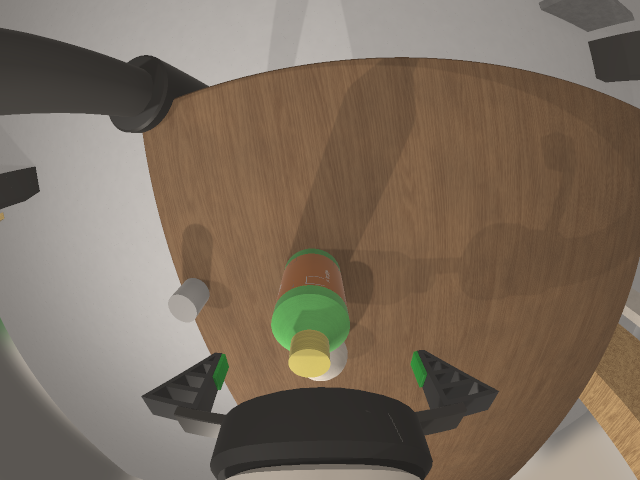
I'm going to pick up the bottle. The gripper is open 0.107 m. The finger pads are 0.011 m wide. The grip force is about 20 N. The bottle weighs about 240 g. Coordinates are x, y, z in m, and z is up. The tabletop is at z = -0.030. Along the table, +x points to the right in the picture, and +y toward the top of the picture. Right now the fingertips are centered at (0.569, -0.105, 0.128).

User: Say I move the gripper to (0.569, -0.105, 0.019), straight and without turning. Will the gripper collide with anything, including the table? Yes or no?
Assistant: Yes

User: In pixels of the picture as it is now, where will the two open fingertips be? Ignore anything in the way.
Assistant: (260, 278) and (376, 276)

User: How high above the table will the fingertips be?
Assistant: 0.049 m

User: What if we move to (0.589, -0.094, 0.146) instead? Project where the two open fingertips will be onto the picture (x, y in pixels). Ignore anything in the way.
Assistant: (252, 373) and (459, 361)

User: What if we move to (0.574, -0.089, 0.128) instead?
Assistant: (232, 340) and (426, 336)

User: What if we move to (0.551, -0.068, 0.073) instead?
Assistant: (218, 264) and (372, 263)

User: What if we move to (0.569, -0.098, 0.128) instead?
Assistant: (225, 352) and (413, 349)

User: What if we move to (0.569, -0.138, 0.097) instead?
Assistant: (247, 363) and (391, 361)

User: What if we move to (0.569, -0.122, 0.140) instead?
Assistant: (228, 394) and (411, 392)

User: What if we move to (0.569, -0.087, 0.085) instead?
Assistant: (240, 298) and (397, 296)

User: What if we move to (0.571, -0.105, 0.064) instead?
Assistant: (253, 304) and (391, 302)
